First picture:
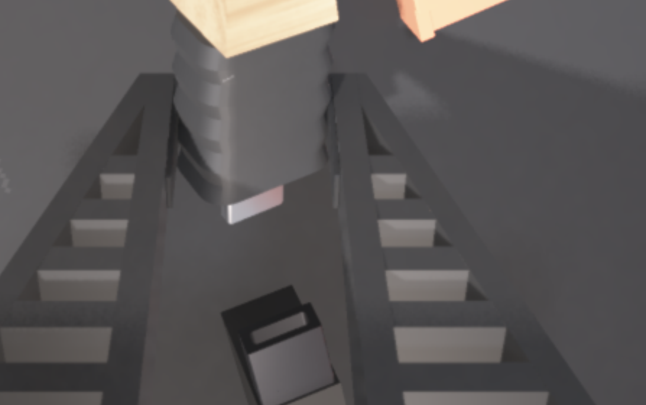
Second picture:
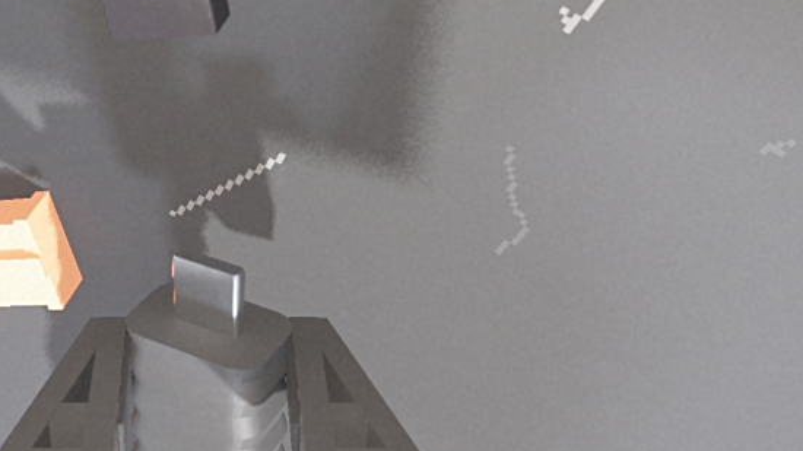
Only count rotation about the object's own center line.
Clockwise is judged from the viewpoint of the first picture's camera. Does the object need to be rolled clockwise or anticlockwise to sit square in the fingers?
Clockwise
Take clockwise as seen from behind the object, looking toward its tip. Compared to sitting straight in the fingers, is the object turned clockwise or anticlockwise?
Anticlockwise
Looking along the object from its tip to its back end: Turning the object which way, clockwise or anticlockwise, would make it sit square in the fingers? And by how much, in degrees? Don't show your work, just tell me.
30.4° anticlockwise
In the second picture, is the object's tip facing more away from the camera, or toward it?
Toward
